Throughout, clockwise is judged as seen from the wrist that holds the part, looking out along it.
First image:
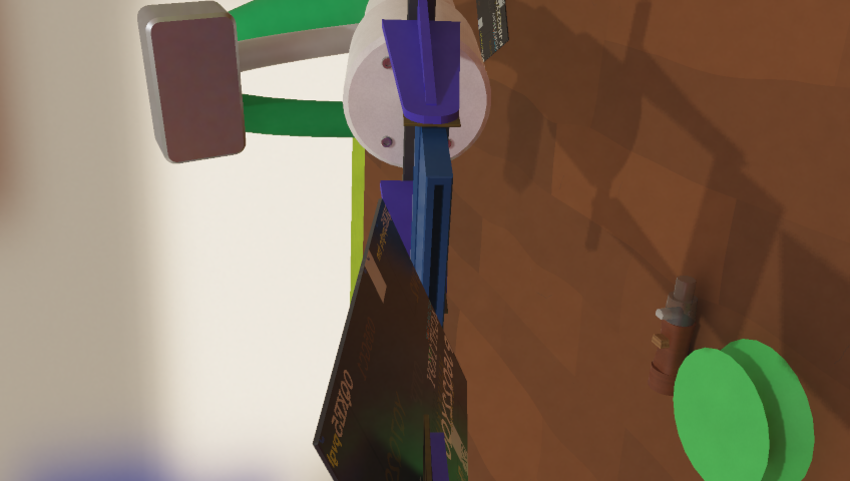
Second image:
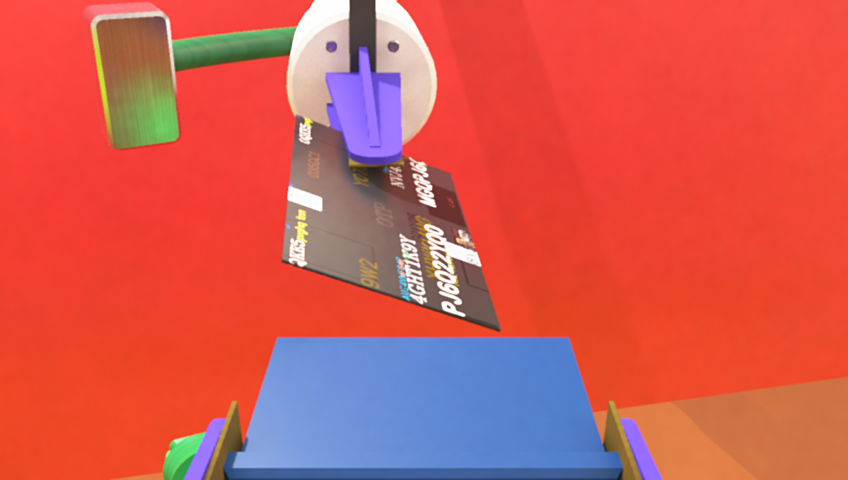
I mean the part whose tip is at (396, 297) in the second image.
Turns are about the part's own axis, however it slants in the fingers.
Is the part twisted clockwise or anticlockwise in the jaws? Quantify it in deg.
Anticlockwise, 23°

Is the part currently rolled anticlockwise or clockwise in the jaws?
Anticlockwise

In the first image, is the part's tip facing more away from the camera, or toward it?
Away
